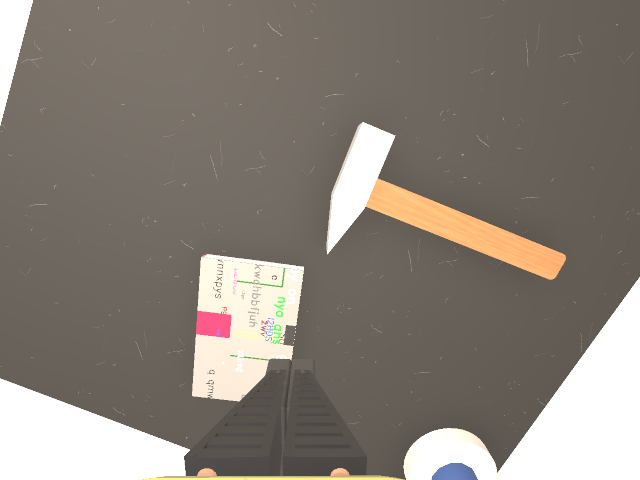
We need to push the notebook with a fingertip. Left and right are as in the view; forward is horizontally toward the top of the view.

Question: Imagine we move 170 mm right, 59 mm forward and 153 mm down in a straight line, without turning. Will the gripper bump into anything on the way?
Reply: Yes
